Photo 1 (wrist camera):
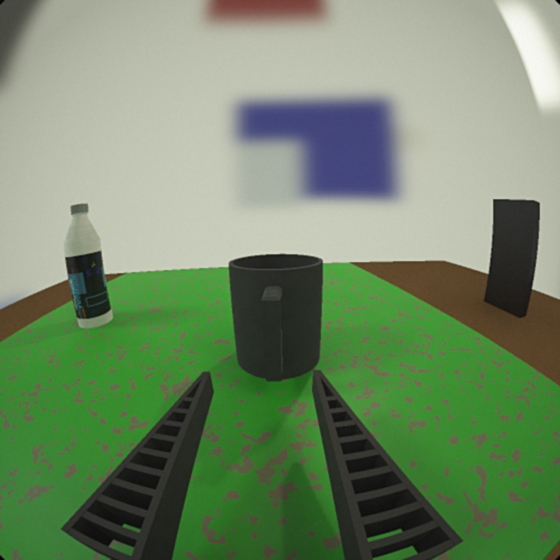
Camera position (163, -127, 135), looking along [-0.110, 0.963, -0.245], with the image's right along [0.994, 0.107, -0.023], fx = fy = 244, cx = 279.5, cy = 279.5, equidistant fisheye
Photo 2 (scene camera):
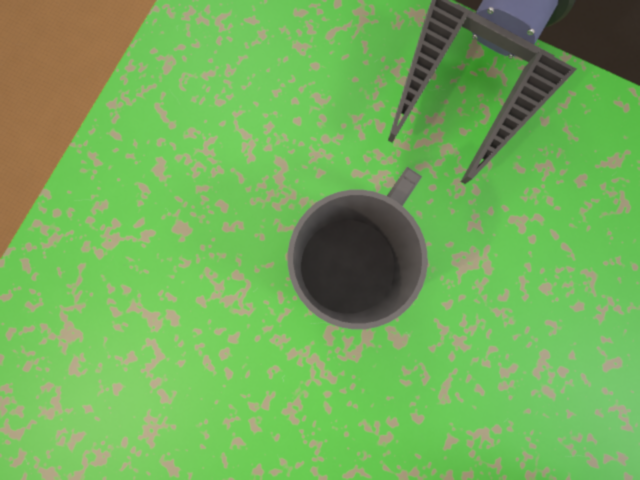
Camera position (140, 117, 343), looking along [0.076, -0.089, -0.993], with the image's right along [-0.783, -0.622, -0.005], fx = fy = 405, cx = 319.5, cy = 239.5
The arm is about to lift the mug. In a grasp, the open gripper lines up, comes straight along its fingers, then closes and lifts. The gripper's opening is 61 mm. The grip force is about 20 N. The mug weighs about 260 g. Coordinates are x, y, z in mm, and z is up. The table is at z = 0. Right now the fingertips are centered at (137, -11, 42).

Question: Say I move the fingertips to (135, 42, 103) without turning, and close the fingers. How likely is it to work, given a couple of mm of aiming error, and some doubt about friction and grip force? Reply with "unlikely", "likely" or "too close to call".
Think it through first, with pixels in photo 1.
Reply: Open fingertips: (225, 265) and (310, 263)
Their height above the table: 103 mm
Way in: clear.
Between the pads: nothing. They close 5 mm short of it.
Answer: unlikely

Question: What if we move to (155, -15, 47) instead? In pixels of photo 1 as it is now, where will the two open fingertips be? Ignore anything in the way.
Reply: (237, 382) and (343, 378)

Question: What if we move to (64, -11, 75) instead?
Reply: (110, 323) and (189, 326)

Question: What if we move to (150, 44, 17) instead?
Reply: (253, 367) and (326, 364)

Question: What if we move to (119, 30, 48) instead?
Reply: (208, 341) and (288, 340)
